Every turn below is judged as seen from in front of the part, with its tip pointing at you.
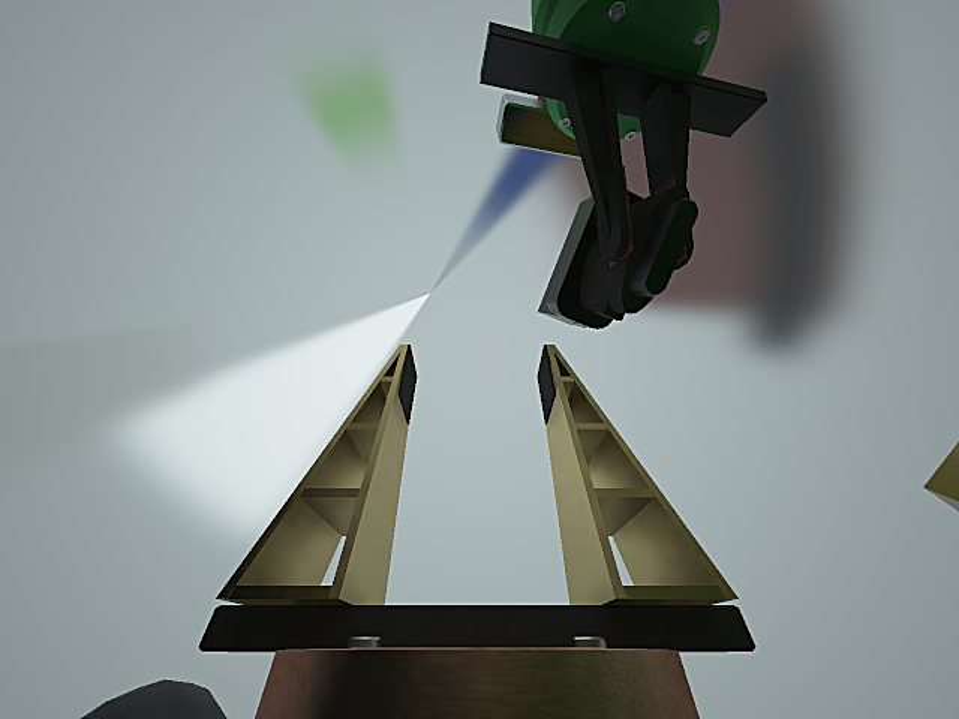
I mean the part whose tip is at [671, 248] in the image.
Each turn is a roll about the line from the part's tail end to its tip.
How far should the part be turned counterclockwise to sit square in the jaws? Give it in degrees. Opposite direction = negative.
15
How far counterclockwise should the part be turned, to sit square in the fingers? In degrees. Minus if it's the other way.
15
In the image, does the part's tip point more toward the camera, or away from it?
Toward
